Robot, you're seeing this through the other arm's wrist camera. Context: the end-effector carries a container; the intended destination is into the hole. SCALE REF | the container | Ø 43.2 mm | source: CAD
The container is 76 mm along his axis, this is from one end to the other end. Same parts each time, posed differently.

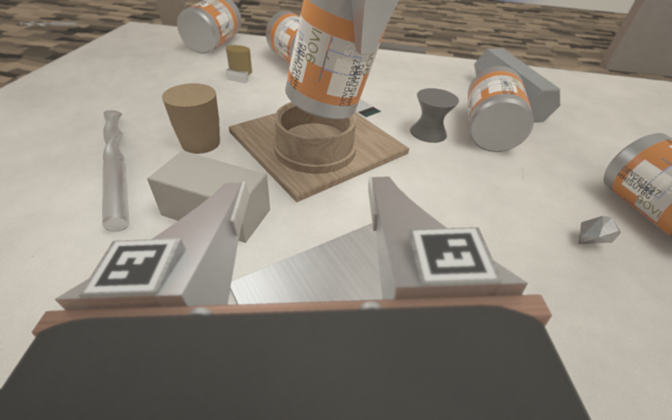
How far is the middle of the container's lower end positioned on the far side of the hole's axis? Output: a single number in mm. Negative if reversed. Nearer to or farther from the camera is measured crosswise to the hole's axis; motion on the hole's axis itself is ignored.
-14.7
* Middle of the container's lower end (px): [320, 101]
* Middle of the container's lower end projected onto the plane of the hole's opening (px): [319, 129]
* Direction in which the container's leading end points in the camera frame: [-0.29, 0.71, 0.64]

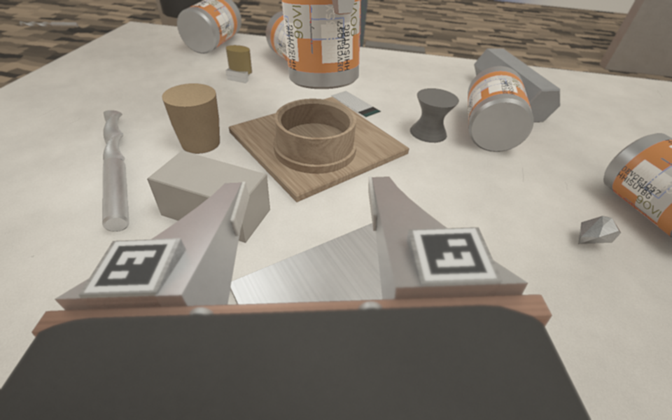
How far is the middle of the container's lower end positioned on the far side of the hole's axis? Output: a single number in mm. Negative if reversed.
4.9
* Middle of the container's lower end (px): [324, 79]
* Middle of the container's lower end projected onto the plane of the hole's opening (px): [323, 113]
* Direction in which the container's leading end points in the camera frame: [0.02, 0.81, 0.59]

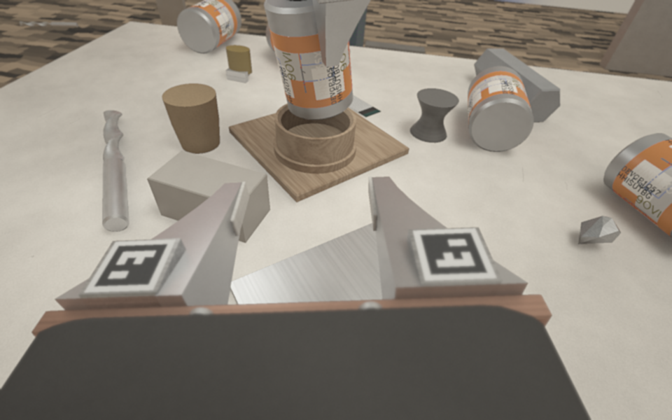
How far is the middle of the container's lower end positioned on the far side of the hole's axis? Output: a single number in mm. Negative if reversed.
6.4
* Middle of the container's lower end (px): [320, 102]
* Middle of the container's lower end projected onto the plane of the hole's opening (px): [320, 112]
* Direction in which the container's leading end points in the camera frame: [0.11, 0.66, 0.74]

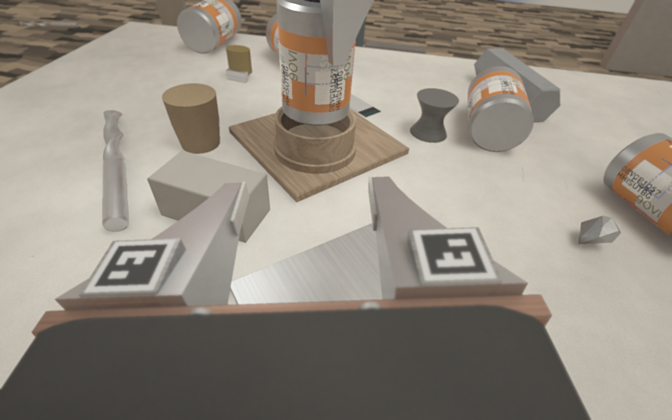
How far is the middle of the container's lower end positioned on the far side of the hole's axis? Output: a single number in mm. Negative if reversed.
0.0
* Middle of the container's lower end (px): [315, 110]
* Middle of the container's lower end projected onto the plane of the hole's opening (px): [315, 117]
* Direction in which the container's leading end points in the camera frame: [-0.06, 0.73, 0.69]

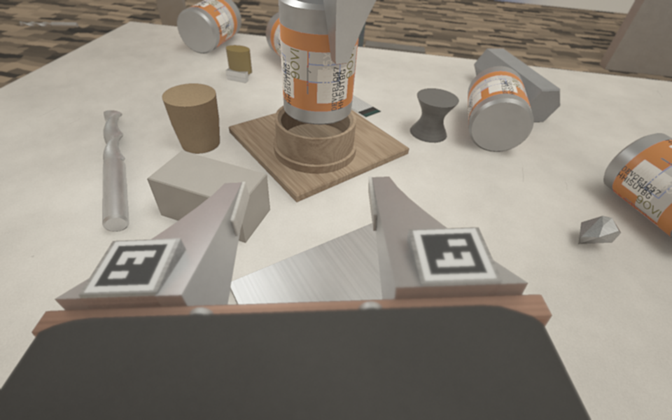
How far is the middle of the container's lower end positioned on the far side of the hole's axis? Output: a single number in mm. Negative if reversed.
-2.6
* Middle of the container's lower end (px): [317, 109]
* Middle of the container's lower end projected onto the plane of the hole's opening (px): [317, 119]
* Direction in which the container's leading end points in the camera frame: [-0.06, 0.73, 0.69]

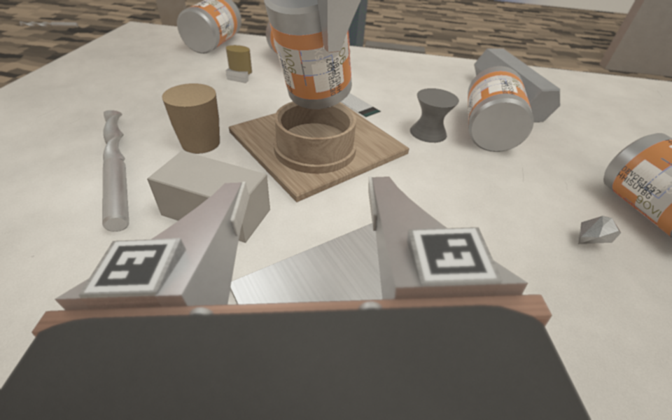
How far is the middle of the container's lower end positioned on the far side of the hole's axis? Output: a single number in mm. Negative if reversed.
17.4
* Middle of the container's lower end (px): [320, 89]
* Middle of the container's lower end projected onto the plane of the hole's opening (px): [319, 104]
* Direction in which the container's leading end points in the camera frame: [0.10, 0.54, 0.84]

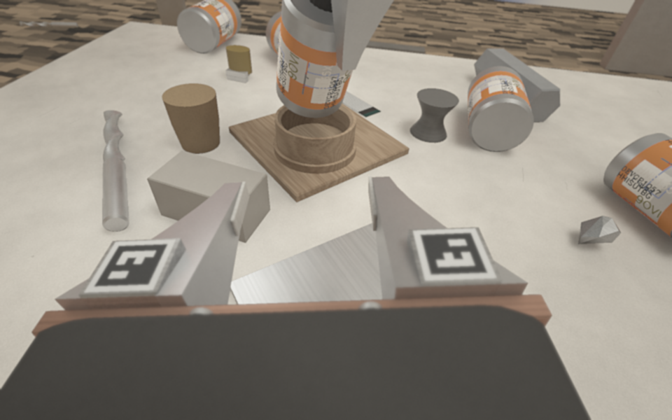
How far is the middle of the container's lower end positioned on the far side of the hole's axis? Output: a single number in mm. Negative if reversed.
4.0
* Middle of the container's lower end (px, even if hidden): [310, 92]
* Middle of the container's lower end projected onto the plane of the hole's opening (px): [309, 114]
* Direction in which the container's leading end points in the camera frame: [-0.20, 0.41, 0.89]
